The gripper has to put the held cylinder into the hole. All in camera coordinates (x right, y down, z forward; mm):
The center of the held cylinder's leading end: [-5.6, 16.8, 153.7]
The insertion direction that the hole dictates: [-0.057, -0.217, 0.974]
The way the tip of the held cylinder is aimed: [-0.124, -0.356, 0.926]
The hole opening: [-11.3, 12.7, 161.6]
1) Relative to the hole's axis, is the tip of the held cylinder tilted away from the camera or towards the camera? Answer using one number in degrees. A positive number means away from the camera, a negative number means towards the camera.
-8
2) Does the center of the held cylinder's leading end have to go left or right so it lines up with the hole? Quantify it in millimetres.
Left, 5.2 mm
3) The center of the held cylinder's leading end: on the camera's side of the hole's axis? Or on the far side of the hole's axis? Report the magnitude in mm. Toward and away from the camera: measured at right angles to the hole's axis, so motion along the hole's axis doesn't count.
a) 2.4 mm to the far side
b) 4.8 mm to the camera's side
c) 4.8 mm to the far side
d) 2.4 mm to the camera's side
a
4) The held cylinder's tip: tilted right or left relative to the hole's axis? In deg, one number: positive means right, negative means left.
-4
